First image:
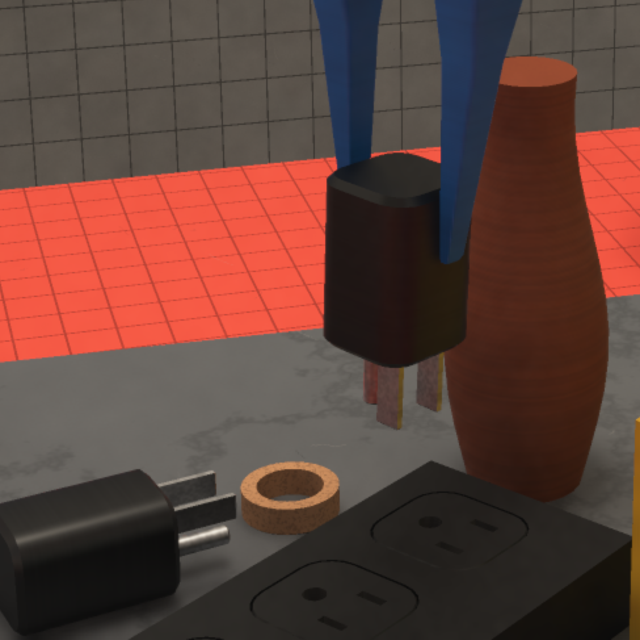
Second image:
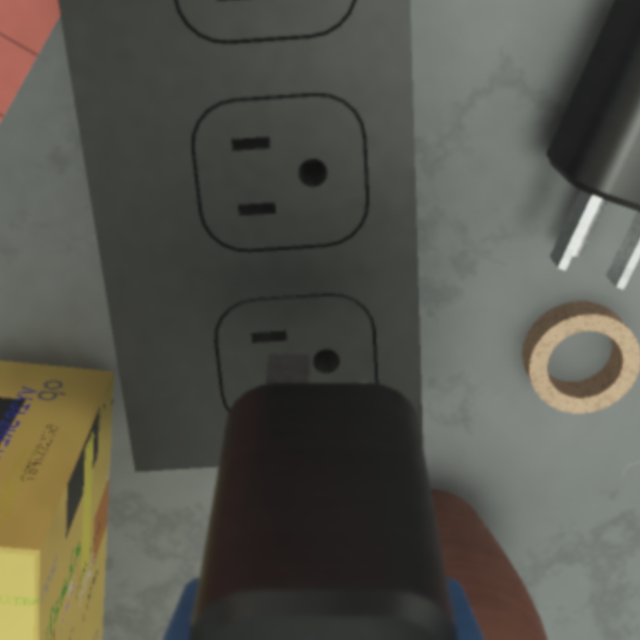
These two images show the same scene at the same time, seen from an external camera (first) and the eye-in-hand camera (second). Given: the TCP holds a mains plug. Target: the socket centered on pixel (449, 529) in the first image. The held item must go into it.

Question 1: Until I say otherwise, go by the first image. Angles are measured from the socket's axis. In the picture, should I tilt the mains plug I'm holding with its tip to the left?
No

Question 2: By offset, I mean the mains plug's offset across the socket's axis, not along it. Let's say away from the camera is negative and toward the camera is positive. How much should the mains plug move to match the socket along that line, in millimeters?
-7.1 mm

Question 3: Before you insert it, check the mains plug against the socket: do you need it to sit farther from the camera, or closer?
Farther

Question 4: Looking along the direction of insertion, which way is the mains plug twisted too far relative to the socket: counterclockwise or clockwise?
clockwise

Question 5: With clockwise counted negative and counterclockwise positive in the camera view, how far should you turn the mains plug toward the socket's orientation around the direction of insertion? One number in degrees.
+3°

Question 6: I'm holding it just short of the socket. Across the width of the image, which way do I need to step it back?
To the right.

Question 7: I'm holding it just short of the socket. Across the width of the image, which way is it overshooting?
To the left.
